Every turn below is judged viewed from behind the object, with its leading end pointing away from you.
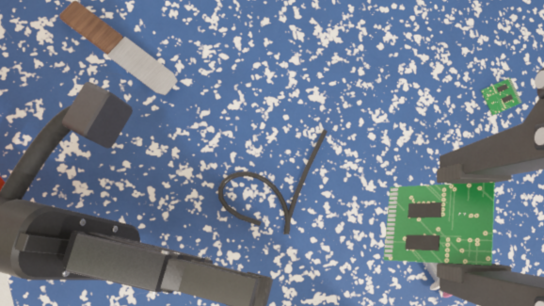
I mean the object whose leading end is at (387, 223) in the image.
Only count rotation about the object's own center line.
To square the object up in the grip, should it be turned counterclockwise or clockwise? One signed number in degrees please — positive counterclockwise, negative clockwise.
13.4

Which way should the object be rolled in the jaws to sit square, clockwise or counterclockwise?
Counterclockwise
